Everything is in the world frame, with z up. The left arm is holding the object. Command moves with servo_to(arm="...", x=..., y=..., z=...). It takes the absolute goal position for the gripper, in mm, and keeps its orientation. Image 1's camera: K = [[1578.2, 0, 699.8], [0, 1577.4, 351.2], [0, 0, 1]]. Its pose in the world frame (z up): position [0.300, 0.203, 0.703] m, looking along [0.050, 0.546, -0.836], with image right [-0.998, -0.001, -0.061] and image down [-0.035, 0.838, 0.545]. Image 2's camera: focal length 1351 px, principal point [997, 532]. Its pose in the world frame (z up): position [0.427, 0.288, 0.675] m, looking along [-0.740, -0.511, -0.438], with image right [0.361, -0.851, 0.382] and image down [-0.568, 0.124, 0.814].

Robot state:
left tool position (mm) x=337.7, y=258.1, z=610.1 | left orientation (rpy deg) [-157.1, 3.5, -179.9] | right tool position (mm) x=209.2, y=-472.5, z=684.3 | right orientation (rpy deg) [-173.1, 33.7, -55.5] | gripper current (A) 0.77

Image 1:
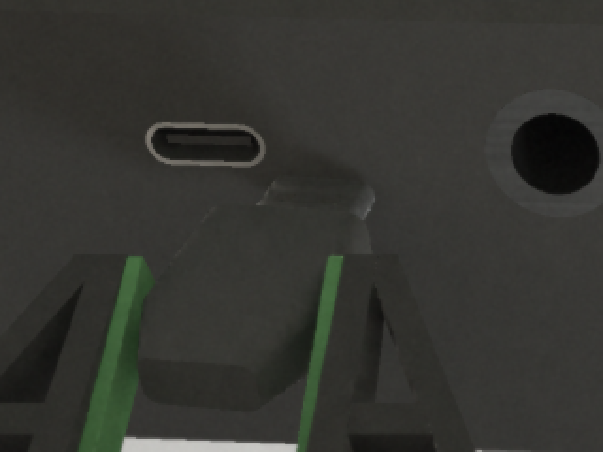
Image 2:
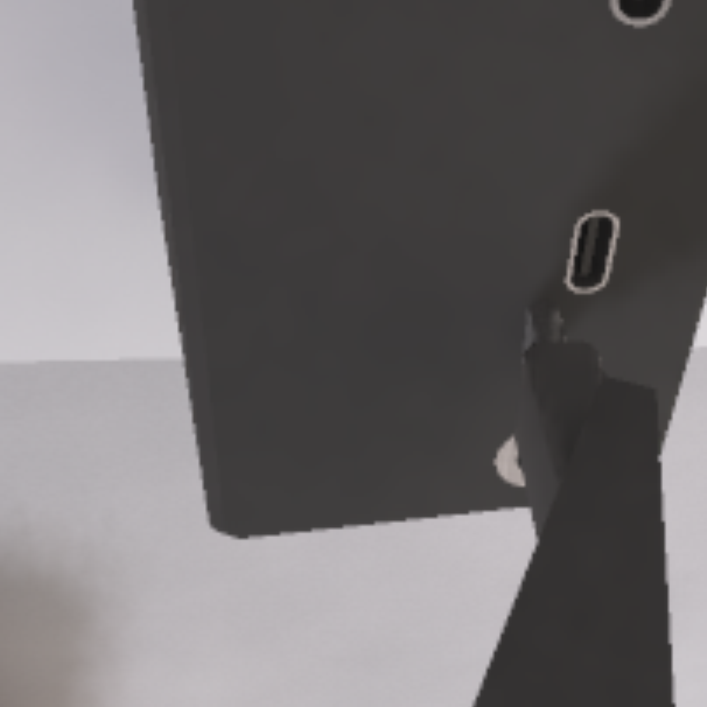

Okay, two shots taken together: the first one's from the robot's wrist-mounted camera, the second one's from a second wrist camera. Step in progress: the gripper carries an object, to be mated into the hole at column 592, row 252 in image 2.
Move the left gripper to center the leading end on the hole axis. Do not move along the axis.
servo_to(arm="left", x=346.8, y=254.7, z=610.1)
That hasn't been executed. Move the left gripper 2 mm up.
servo_to(arm="left", x=337.7, y=258.1, z=612.1)
